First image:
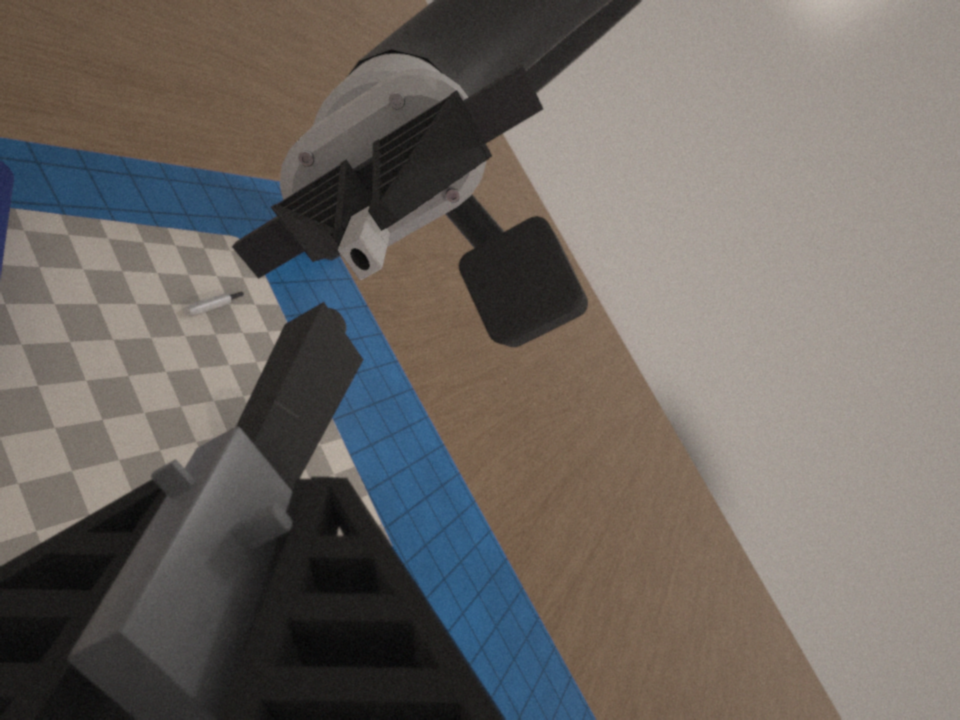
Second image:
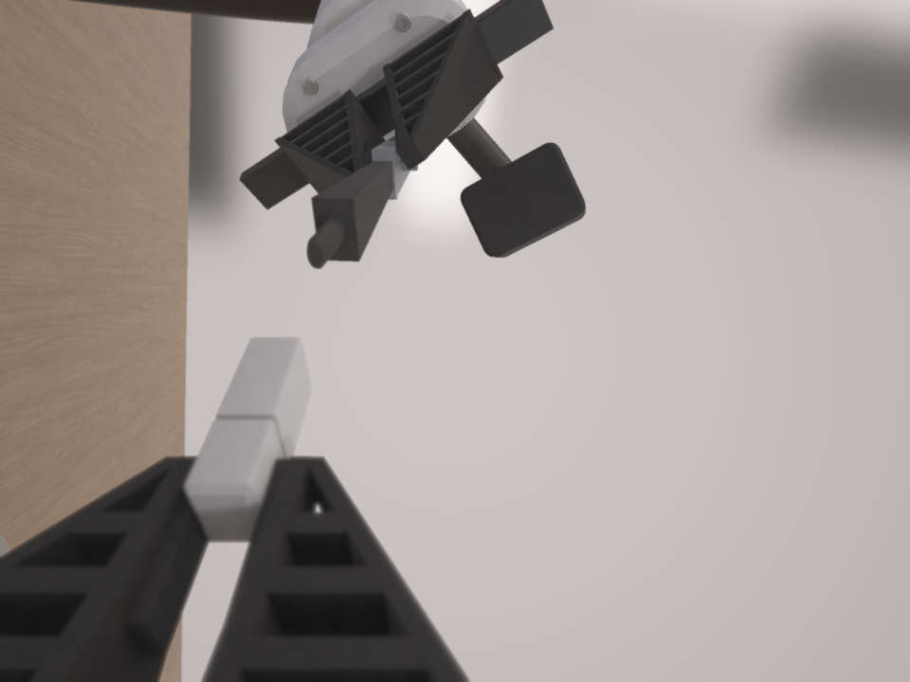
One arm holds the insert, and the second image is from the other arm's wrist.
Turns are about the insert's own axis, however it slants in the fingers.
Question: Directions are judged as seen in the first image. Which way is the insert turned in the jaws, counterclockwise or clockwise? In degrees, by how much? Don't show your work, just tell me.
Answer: counterclockwise, 29.9°

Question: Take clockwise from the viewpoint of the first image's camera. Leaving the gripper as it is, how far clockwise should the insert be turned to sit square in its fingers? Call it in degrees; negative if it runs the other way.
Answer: 29.9

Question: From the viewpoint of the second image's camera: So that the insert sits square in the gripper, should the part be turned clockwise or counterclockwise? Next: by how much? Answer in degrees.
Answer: counterclockwise, 29.9°
